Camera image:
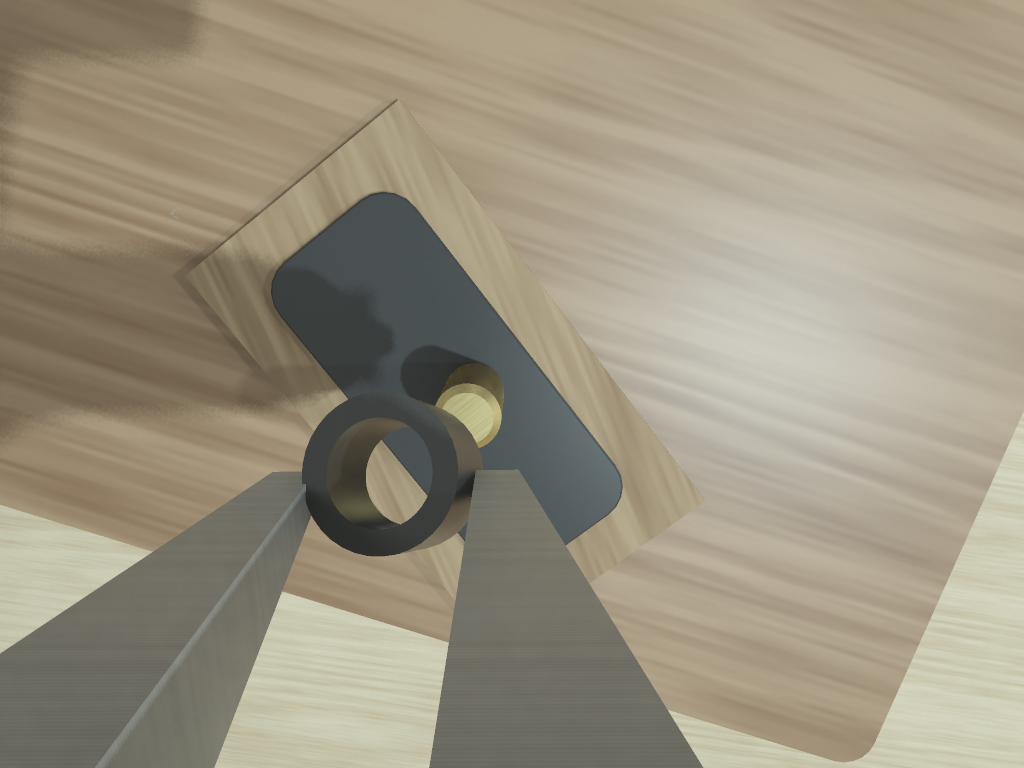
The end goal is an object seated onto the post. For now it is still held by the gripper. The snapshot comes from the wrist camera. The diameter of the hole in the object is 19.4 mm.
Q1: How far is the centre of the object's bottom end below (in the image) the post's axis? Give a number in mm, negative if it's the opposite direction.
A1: -0.1
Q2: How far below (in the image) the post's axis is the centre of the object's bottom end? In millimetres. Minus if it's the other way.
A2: -0.1
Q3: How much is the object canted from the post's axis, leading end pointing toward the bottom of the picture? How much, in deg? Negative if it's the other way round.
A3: 18
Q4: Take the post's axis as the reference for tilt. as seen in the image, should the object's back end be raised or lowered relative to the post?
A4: it should be lowered.
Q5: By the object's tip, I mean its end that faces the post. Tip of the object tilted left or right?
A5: Right
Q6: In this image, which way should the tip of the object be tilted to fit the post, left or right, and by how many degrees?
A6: Left, 10 degrees
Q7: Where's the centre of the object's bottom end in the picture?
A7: (412, 475)
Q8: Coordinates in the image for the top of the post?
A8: (466, 418)
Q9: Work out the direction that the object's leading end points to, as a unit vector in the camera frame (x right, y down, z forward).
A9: [0.19, 0.13, 0.97]
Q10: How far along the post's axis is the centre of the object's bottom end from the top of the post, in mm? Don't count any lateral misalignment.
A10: Can't tell exactly from nearly end-on: probably 30 to 53 mm. A look from the side would help.
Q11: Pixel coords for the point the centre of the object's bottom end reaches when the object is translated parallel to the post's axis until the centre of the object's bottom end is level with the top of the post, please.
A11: (438, 418)
